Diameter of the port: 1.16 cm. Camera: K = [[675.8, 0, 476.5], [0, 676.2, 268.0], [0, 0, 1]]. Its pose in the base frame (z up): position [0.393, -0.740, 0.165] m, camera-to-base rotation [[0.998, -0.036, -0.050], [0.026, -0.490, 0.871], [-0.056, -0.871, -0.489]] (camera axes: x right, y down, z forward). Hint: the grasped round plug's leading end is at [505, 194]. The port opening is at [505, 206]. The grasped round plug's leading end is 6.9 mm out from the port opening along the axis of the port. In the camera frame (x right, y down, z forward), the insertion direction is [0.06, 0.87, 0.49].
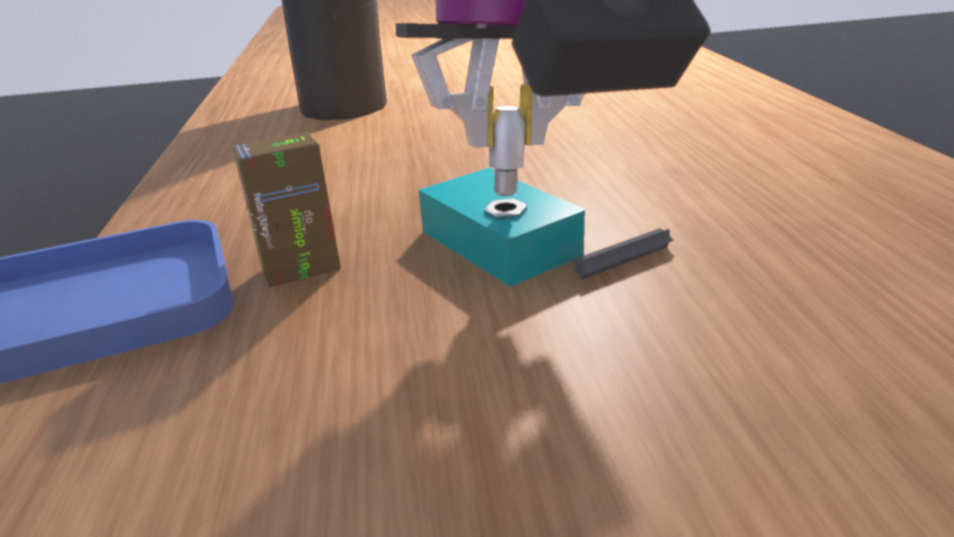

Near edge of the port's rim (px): [505, 211]
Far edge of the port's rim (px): [505, 202]
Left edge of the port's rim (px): [493, 207]
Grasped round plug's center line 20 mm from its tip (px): [506, 153]
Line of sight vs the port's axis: 66°
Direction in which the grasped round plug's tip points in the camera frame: [-0.01, 0.94, 0.34]
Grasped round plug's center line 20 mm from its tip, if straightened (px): [503, 155]
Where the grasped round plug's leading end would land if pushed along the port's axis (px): [505, 207]
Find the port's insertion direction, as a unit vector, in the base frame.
[0.00, 0.00, -1.00]
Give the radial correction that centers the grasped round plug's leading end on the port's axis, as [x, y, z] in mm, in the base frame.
[-0.2, 0.7, 0.0]
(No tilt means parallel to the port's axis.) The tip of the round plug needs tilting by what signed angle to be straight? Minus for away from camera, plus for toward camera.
-10°
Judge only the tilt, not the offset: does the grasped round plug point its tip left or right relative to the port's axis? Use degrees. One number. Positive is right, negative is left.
-4
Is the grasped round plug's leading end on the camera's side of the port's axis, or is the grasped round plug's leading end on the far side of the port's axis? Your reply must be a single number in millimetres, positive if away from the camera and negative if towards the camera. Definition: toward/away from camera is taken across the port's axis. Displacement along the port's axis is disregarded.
-1
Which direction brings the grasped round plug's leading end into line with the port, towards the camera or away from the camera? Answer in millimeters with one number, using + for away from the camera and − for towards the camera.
1
